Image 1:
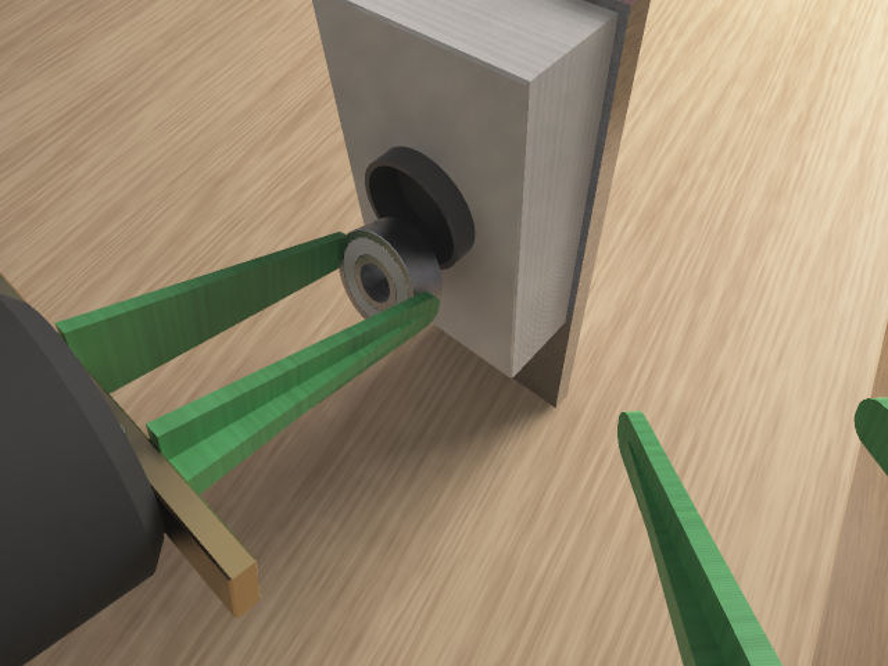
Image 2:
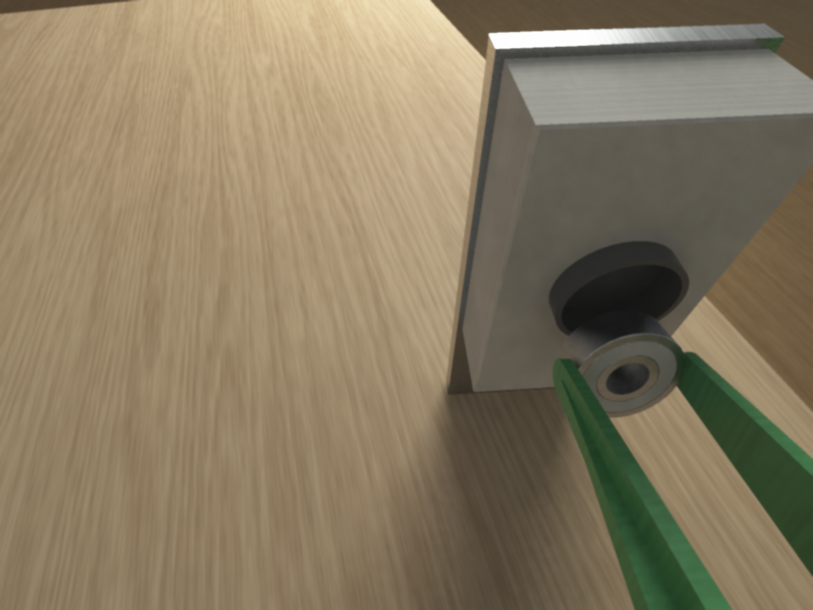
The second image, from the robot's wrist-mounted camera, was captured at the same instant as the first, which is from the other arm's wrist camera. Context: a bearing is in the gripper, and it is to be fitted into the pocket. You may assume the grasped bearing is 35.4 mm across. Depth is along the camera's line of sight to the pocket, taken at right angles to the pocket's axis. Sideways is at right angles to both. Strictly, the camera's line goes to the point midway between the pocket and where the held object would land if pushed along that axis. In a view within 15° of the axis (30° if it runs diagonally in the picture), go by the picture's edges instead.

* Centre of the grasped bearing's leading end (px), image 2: [610, 353]
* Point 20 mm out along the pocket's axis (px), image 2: [645, 359]

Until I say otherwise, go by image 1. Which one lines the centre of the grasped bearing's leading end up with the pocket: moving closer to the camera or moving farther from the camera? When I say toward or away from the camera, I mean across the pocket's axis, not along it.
Closer
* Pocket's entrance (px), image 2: [619, 304]
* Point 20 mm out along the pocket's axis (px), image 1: [363, 255]

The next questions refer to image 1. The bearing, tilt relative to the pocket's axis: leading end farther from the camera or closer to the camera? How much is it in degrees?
Farther, 14.5°

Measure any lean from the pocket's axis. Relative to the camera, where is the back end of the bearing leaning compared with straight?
Toward the camera
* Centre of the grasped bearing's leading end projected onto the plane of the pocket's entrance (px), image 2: [602, 336]
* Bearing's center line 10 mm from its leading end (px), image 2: [624, 374]
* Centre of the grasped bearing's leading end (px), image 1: [402, 269]
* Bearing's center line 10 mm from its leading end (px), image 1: [380, 280]
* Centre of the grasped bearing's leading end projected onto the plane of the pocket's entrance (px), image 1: [417, 256]

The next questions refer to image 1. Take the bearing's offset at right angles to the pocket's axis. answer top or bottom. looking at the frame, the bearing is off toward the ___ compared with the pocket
bottom

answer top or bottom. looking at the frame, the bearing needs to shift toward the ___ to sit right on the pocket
top

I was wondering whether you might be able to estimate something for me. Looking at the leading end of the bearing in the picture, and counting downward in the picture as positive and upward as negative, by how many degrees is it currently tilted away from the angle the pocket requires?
+10.9°

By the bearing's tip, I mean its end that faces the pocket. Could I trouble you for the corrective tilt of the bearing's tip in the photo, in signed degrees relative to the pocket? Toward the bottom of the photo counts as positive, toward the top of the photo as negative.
-10.9°
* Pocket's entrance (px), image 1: [410, 217]

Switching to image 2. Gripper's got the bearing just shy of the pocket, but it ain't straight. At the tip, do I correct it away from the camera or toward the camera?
Toward
